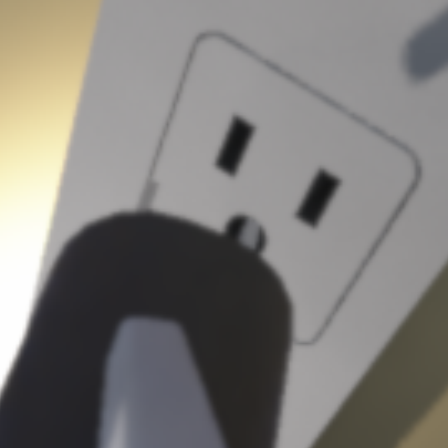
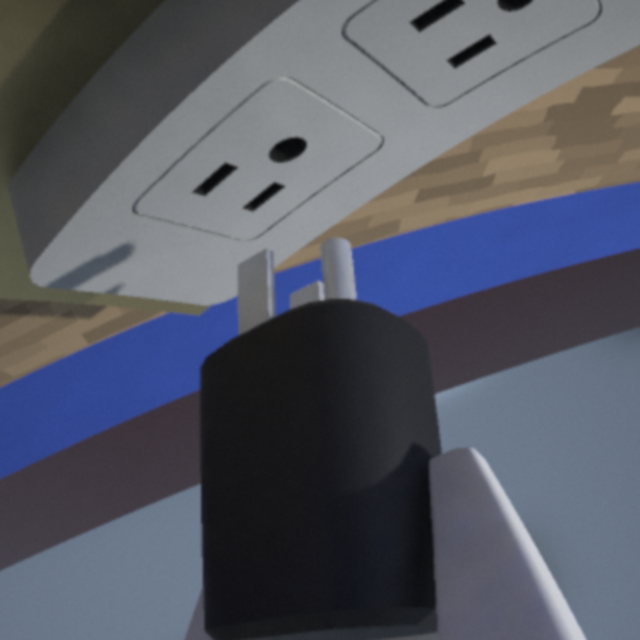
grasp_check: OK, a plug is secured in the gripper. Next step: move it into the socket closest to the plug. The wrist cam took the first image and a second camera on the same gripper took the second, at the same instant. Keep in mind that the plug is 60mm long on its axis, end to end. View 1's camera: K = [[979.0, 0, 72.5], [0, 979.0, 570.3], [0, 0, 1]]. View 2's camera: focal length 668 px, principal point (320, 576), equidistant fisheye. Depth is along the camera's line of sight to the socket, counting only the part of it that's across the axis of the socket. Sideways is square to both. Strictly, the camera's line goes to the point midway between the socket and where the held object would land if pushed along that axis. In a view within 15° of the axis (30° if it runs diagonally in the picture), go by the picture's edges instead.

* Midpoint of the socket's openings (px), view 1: (260, 203)
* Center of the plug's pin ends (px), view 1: (179, 256)
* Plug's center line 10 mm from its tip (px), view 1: (165, 304)
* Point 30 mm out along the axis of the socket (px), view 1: (146, 333)
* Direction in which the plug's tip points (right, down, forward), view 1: [0.23, -0.75, 0.62]
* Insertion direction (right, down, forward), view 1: [0.54, -0.69, 0.48]
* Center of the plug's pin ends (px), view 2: (306, 259)
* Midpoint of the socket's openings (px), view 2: (261, 170)
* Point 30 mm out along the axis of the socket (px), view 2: (329, 318)
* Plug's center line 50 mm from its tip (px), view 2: (325, 567)
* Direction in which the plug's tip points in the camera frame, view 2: [-0.06, -0.98, 0.17]
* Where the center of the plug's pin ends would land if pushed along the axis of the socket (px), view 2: (268, 179)
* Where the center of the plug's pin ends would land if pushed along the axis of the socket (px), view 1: (245, 185)
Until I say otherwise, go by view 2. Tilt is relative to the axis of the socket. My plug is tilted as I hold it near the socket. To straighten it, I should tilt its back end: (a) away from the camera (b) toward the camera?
a
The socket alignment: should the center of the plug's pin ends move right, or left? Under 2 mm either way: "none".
none
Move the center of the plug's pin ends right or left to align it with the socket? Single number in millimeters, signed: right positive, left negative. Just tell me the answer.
-0.4
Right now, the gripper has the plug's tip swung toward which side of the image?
Right
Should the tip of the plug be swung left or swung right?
It should be swung left.
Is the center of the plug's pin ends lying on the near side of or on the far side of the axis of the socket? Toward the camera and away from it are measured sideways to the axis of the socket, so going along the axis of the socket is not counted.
Far side
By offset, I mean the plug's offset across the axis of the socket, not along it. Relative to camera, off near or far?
Far
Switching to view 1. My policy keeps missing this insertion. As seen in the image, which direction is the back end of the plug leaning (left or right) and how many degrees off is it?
Right, 15 degrees
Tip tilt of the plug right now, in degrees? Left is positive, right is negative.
+15°
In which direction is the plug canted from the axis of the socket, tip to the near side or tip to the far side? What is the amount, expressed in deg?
Far side, 14°
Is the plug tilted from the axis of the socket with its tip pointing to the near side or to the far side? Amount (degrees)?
Far side, 14°
